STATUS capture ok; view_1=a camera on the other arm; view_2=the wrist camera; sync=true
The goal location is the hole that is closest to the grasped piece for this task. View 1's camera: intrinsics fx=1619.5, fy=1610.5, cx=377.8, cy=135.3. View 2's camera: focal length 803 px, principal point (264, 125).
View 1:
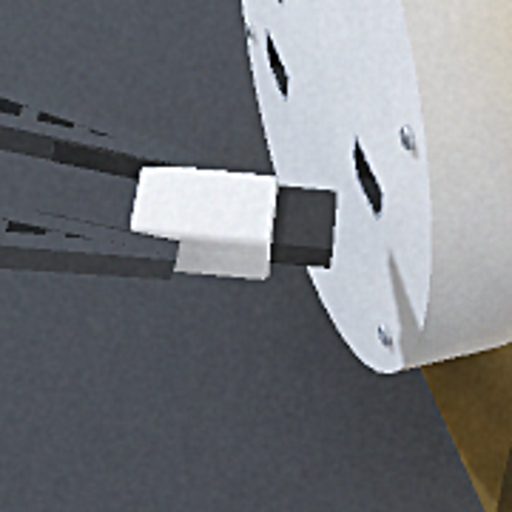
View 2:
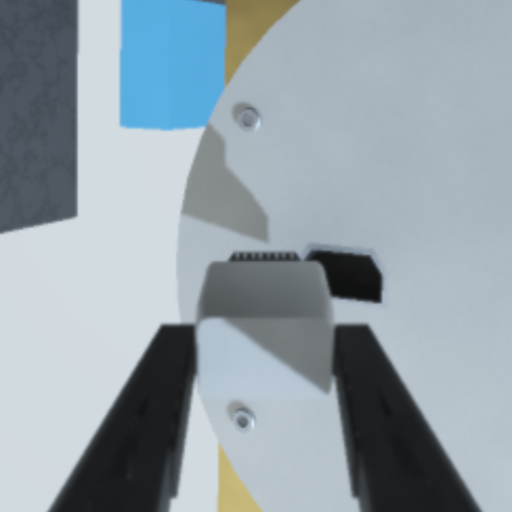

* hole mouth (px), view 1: (367, 180)
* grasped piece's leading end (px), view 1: (333, 233)
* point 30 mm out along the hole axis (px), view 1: (219, 211)
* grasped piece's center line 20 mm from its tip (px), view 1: (228, 223)
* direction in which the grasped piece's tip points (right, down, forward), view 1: [0.99, 0.10, 0.04]
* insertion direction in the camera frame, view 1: [0.94, -0.19, 0.28]
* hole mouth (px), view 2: (339, 275)
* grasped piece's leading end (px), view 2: (264, 275)
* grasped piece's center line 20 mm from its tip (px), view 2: (264, 313)
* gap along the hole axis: 10.4 mm
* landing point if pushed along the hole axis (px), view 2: (285, 262)
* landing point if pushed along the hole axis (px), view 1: (384, 222)
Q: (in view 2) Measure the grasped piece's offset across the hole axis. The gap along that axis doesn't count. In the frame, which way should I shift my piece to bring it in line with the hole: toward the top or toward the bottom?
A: bottom
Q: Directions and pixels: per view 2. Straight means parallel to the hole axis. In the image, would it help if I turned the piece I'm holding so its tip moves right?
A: Yes
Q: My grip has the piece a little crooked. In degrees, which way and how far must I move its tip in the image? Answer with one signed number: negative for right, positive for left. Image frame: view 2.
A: -22°
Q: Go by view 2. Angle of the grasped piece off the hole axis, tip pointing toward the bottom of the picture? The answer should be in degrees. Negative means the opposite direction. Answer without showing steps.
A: -2
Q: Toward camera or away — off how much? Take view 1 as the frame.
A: 5.8 mm toward the camera.
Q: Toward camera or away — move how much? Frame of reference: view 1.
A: 5.8 mm away from the camera.
